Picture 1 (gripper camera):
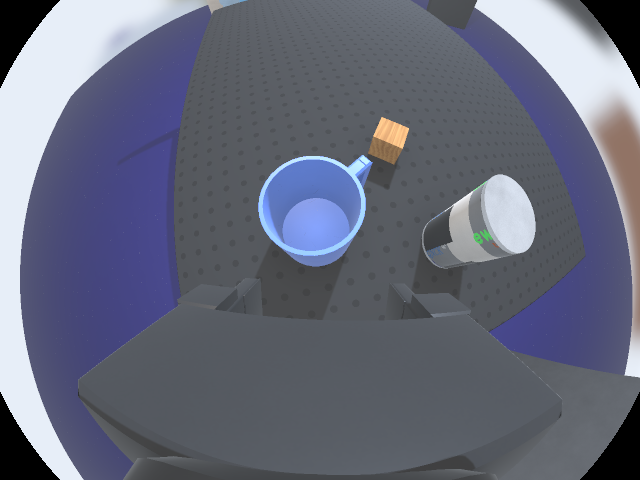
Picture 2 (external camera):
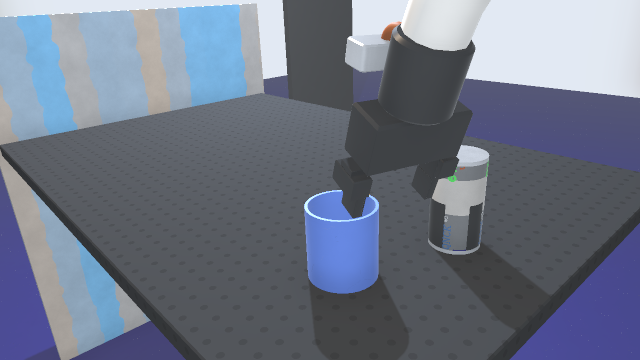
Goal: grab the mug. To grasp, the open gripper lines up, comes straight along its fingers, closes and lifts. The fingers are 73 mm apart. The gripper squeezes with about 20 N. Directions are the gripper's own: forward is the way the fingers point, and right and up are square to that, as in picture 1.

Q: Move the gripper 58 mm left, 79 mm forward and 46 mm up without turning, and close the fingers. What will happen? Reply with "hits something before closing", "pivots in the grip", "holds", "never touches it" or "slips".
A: holds
